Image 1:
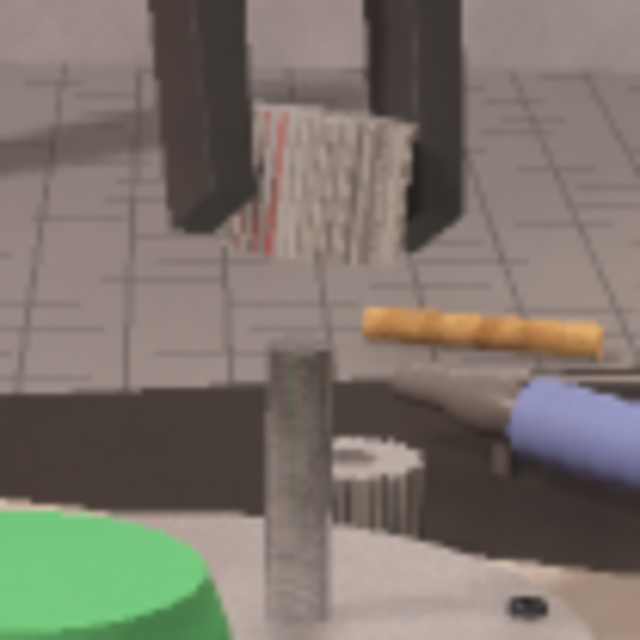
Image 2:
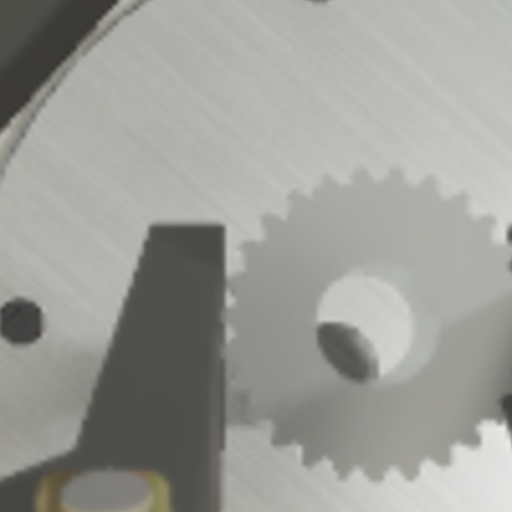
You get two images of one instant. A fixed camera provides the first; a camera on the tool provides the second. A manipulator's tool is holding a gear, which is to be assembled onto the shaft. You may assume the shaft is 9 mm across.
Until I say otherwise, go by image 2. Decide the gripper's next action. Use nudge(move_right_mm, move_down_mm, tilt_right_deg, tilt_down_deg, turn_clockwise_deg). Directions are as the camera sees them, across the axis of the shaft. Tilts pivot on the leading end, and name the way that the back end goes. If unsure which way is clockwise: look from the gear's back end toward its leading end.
nudge(0.3, 2.5, 8, -6, 0)
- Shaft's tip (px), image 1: (300, 344)
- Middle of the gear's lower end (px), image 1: (310, 253)
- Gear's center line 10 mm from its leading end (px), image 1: (318, 179)
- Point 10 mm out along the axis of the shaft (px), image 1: (301, 272)
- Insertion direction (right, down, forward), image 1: [-0.03, 0.94, 0.34]
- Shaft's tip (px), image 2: (334, 367)
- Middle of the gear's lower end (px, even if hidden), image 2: (359, 327)
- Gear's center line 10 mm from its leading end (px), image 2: (368, 326)
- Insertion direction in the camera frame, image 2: [-0.14, 0.08, 0.99]
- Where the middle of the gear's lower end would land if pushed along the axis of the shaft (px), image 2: (331, 341)
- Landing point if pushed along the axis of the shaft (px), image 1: (308, 348)

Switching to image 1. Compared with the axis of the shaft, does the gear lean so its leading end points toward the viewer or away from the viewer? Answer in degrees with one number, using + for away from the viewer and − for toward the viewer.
-8
